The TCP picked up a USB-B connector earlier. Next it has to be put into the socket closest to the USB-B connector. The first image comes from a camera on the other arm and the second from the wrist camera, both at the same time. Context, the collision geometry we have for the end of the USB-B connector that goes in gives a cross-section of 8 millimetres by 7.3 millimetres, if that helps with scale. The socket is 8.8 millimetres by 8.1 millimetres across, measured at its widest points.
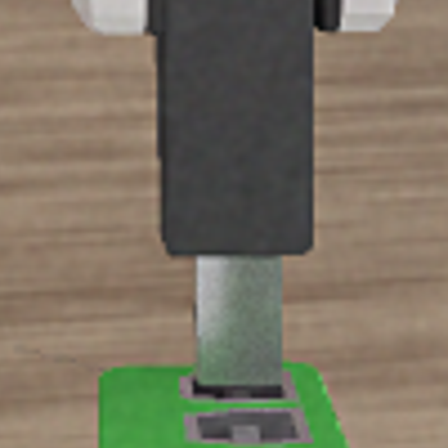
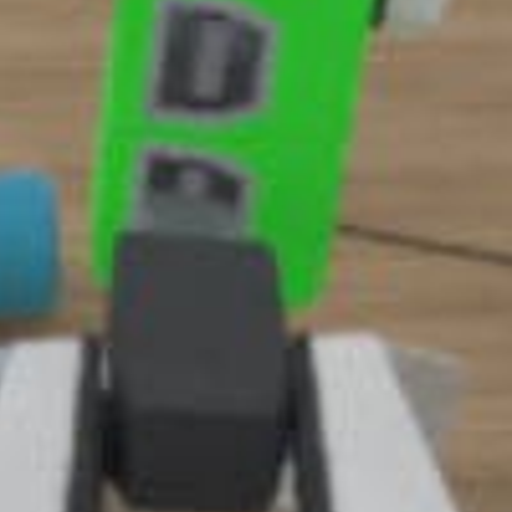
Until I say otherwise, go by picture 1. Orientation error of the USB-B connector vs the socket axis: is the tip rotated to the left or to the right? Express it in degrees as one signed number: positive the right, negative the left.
0
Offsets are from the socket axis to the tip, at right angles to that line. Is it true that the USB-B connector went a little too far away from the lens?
Yes
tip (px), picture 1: (236, 377)
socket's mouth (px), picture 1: (236, 386)
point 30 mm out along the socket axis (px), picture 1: (233, 41)
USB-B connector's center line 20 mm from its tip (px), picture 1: (234, 154)
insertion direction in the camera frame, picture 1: [0.02, 0.94, 0.34]
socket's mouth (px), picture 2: (190, 208)
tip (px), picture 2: (185, 237)
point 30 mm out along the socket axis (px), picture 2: (202, 355)
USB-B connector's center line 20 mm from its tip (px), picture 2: (192, 332)
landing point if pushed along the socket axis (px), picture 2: (185, 236)
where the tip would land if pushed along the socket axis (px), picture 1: (236, 378)
